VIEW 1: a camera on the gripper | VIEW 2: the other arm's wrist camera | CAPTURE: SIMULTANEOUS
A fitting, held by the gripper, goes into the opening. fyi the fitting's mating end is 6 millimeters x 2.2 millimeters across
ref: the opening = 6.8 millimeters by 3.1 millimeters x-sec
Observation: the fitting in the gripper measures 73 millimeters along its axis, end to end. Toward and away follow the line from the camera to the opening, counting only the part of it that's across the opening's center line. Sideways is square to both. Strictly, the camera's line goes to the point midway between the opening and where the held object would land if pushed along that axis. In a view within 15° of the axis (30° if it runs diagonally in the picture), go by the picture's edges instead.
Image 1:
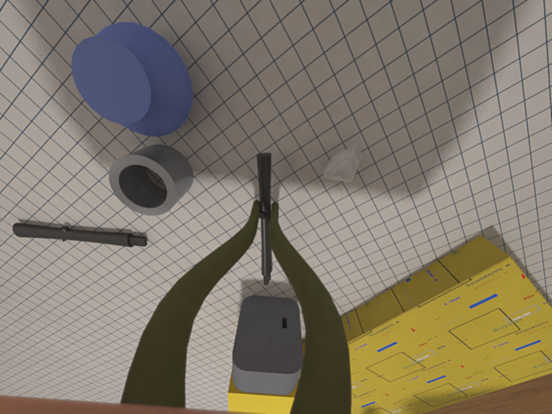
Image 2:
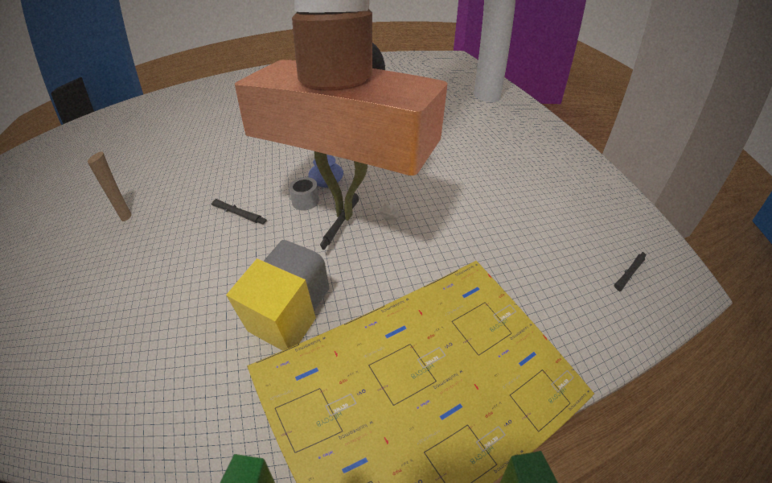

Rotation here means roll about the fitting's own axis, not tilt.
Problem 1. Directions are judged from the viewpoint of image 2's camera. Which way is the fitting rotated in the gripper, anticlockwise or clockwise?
Anticlockwise

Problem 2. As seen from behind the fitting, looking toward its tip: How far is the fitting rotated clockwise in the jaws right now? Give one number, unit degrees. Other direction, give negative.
18

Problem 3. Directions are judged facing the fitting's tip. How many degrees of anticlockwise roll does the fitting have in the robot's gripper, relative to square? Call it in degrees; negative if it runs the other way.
18
